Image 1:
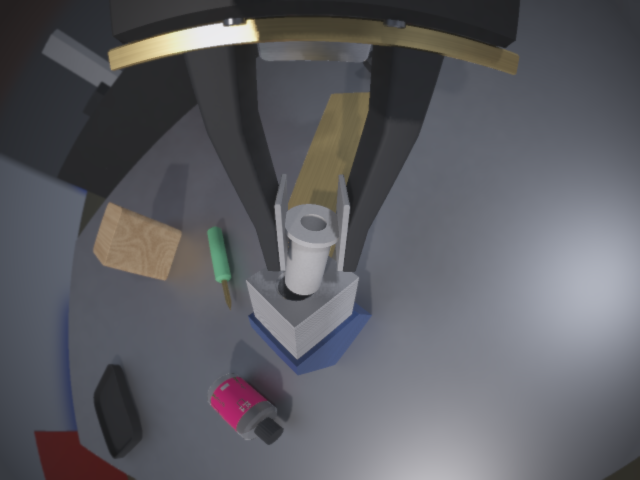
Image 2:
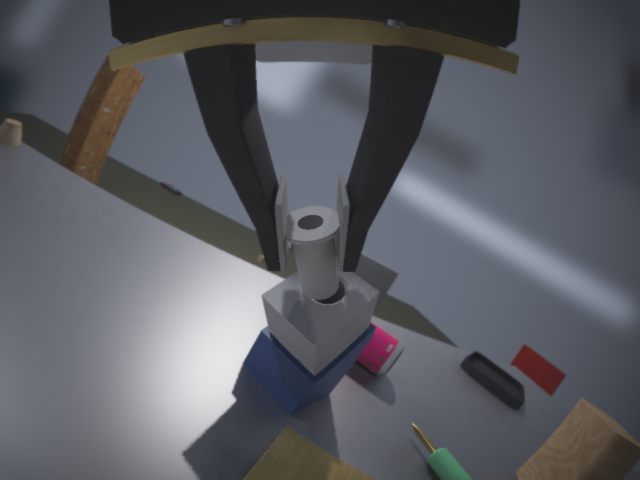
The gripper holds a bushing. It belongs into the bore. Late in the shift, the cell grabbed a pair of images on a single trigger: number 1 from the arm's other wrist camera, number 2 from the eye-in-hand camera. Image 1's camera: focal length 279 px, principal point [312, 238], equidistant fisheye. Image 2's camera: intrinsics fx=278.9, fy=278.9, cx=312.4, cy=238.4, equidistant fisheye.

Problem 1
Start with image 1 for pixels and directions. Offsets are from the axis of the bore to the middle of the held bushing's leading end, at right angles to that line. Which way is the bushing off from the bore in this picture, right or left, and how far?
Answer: Right, 3.0 mm

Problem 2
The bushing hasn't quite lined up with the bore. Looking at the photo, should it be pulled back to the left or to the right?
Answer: It should be pulled back to the left.

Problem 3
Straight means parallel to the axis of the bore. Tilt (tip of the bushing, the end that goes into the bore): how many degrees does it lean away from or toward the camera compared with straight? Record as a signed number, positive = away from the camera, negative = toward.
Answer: 3°

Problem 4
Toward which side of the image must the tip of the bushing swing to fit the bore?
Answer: Right

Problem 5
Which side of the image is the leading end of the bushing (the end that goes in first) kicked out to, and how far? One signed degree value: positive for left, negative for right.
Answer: 7°
